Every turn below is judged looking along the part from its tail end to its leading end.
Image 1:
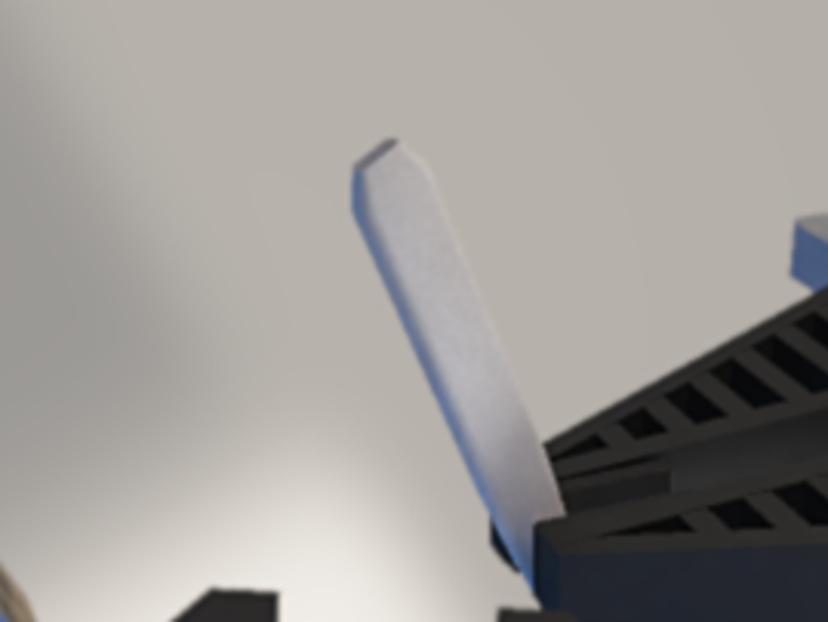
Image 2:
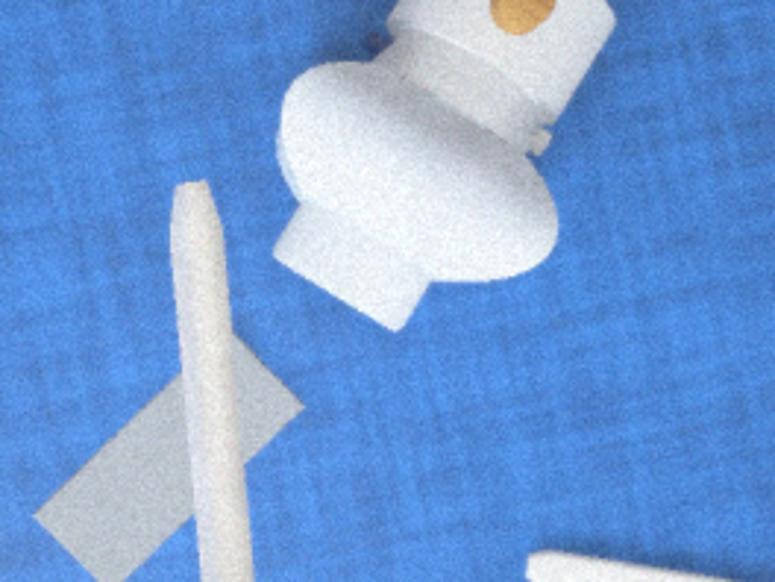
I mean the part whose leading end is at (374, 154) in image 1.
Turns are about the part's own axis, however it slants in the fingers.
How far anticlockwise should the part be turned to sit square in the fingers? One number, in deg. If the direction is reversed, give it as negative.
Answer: 15.5
